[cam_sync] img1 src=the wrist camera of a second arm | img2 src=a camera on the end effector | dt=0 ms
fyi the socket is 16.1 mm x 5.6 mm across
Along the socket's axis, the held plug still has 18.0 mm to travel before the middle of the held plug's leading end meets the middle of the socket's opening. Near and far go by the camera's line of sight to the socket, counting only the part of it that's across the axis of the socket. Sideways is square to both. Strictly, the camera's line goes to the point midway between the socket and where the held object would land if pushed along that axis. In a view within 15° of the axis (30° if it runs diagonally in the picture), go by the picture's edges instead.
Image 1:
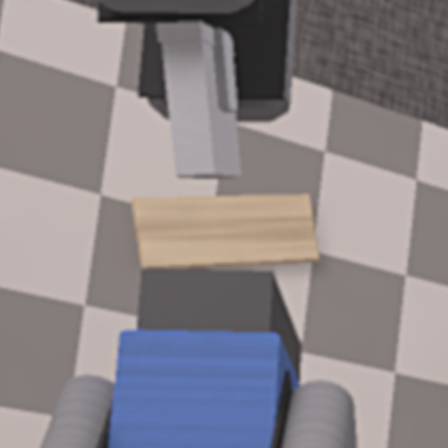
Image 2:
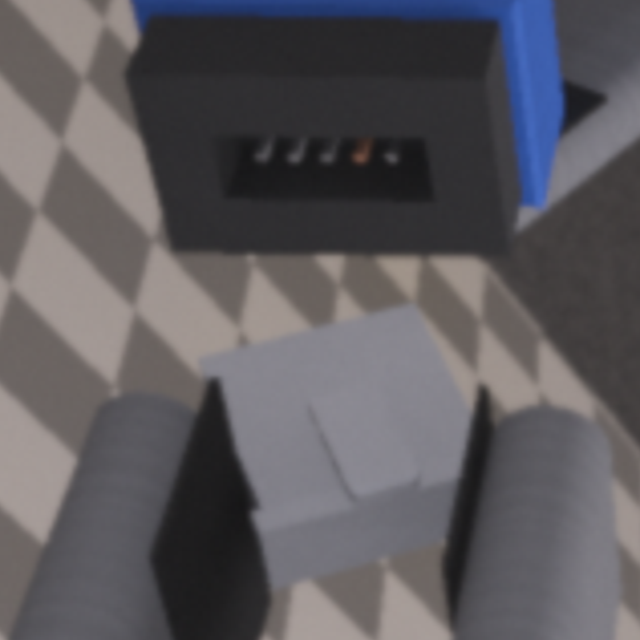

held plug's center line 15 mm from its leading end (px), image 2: (376, 493)
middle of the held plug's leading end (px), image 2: (311, 354)

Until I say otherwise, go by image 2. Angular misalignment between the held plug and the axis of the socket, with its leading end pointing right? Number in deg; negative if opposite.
-26

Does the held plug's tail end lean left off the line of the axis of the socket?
no

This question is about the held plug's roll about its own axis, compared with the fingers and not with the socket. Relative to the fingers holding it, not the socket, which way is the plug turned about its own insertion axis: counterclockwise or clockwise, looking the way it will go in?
Clockwise
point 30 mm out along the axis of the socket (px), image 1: (243, 105)
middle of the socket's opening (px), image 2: (323, 169)

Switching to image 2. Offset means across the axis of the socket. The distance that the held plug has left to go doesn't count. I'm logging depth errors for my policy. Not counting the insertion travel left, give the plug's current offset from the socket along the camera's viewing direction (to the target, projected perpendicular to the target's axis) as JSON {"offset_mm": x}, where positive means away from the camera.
{"offset_mm": 2.3}

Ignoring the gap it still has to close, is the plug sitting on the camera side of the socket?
No

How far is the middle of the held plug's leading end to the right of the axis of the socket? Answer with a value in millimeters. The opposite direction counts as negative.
+3.0

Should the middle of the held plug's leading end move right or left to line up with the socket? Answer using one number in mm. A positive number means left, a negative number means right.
+3.0

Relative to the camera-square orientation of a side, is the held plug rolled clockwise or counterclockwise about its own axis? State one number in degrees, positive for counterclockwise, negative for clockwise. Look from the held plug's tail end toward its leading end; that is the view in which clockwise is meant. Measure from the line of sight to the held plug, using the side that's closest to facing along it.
-11
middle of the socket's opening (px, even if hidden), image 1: (228, 309)
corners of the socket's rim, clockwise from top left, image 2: (208, 135), (424, 138), (435, 202), (224, 199)
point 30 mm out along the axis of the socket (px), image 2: (241, 428)
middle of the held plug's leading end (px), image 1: (210, 177)
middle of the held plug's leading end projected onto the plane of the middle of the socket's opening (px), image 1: (200, 303)
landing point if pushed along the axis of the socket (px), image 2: (354, 206)
